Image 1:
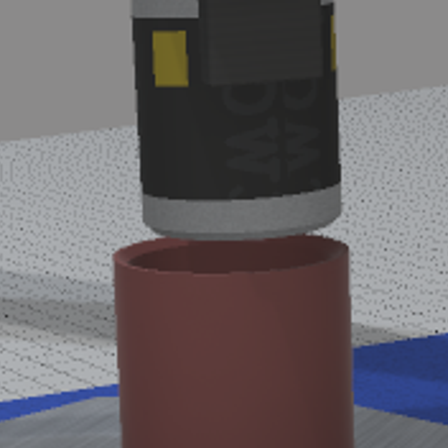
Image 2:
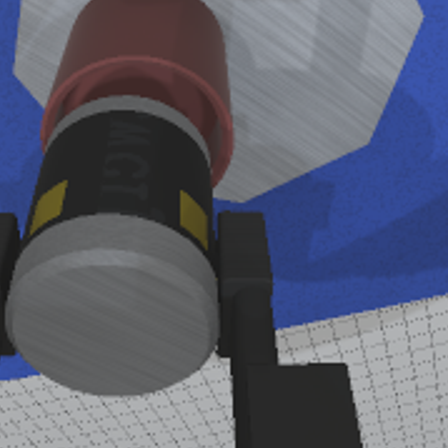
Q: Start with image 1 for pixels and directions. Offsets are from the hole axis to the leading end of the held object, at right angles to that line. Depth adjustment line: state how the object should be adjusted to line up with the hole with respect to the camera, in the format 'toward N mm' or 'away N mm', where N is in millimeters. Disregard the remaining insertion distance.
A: away 1.5 mm

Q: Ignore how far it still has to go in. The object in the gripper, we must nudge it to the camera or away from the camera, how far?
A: Away from the camera, 1.5 mm.

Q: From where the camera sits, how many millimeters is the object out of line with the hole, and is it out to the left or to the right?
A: 2.9 mm, to the right
